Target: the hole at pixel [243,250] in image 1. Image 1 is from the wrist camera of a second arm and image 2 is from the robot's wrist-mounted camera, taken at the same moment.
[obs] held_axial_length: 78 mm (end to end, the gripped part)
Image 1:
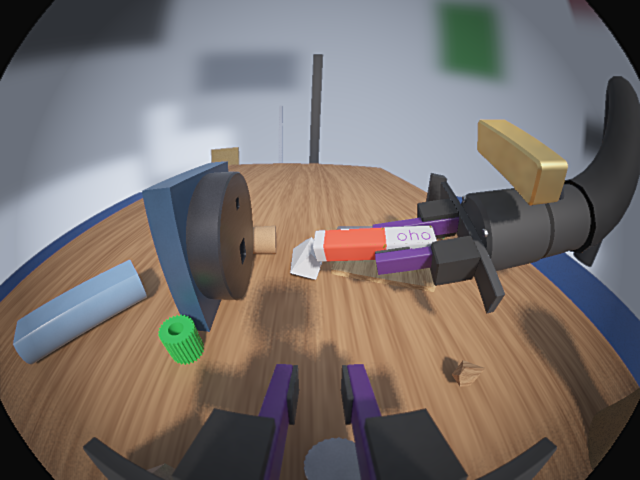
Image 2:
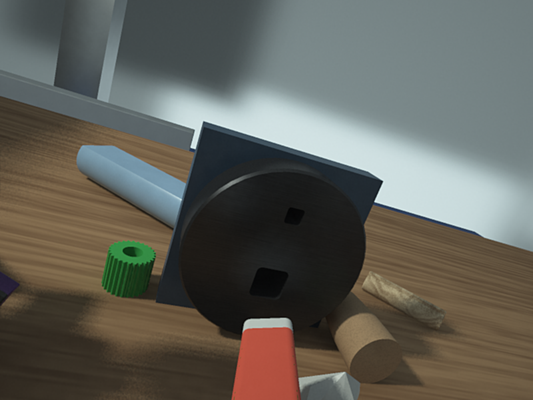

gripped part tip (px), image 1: [316, 246]
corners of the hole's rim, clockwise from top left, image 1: [244, 236], [246, 254], [242, 266], [239, 246]
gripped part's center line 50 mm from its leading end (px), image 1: [391, 243]
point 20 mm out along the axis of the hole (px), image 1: [268, 250]
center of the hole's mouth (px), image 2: [268, 283]
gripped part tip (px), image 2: [268, 341]
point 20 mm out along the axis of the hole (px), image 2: [277, 309]
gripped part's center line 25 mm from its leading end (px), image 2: [267, 390]
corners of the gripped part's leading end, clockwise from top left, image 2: [243, 319], [291, 317], [293, 362], [245, 364]
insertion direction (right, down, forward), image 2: [-0.18, -0.35, 0.92]
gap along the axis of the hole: 55 mm
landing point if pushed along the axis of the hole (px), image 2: [247, 257]
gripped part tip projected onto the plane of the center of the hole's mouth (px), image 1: [236, 246]

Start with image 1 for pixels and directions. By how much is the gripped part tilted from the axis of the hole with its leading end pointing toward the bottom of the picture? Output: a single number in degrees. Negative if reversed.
+1

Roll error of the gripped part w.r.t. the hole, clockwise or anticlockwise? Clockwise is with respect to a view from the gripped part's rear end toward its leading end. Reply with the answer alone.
anticlockwise

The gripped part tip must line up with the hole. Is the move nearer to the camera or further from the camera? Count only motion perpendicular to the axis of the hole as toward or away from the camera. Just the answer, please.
further

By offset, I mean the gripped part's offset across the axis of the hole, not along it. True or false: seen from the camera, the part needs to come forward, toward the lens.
False

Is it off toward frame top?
Yes

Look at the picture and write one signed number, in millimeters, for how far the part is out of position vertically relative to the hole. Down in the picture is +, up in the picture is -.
-3 mm

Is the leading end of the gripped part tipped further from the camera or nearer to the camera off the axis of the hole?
further

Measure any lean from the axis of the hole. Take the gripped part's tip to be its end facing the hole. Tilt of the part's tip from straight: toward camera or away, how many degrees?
Away, 18°

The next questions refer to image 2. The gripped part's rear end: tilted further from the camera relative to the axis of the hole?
no

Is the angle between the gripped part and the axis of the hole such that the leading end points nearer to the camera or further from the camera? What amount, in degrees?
further, 16°

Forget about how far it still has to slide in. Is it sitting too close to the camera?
Yes

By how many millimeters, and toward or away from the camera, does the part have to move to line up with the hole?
18 mm away from the camera.

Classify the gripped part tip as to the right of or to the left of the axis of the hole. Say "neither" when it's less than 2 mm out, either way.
left
